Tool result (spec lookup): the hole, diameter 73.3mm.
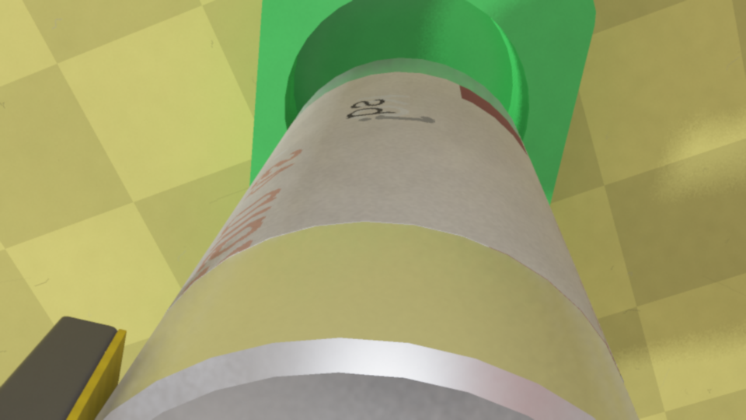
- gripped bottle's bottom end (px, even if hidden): [403, 178]
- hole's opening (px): [406, 113]
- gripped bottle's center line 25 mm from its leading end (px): [399, 213]
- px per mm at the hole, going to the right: 3.3
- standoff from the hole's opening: 28 mm
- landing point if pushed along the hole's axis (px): [399, 145]
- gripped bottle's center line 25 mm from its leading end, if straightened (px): [407, 216]
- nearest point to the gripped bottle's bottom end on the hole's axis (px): [411, 143]

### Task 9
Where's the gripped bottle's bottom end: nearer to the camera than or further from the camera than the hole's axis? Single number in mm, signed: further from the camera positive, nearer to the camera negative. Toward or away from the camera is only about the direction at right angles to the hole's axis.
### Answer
10

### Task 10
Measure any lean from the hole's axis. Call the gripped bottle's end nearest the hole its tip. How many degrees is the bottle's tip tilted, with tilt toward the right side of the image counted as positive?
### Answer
4°

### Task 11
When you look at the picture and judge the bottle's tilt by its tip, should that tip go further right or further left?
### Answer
The tip should go further left.

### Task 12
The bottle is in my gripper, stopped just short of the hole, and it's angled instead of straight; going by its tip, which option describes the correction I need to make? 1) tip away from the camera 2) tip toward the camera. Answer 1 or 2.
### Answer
2
